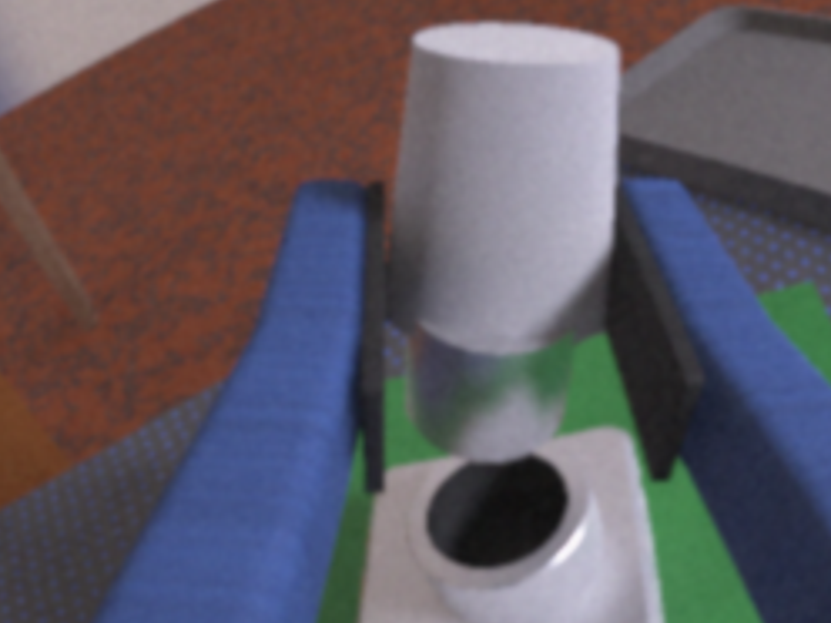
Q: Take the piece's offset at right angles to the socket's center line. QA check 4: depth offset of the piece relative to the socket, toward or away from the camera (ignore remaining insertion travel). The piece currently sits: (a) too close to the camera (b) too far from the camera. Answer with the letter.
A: b

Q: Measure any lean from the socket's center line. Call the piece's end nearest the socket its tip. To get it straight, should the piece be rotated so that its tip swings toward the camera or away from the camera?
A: Toward the camera

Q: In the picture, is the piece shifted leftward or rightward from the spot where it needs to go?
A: It's shifted rightward.

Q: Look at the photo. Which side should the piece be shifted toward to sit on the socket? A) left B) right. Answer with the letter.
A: A

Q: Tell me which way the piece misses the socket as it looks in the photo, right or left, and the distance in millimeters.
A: Right, 4 millimeters

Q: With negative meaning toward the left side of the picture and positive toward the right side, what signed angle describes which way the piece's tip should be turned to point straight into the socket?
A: +19°

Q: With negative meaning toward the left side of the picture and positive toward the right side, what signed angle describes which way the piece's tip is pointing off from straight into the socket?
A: -19°

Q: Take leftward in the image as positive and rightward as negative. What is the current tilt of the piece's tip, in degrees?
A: 19°
